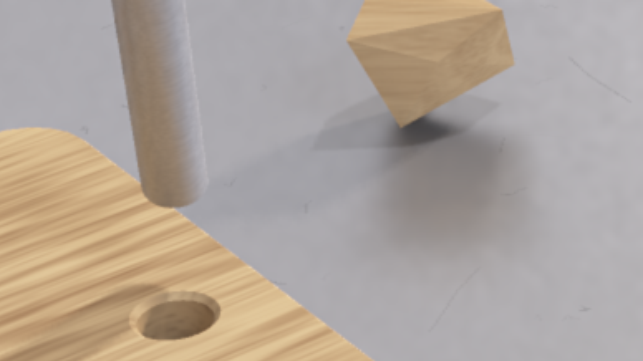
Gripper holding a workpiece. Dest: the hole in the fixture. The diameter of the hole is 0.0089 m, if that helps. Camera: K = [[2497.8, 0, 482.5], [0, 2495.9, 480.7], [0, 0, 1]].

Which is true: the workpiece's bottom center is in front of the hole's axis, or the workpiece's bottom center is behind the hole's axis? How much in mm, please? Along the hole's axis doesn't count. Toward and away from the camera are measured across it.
Behind, 6 mm
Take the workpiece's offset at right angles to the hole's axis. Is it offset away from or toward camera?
Away
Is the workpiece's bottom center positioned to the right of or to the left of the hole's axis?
Right
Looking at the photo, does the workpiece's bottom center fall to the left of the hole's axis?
No
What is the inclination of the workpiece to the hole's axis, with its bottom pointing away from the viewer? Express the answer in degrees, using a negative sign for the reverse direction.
18
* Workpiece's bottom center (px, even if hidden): [175, 187]
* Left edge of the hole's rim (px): [135, 320]
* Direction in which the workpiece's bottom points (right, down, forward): [0.00, 0.59, 0.81]
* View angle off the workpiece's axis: 43°
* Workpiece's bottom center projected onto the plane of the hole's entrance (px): [189, 286]
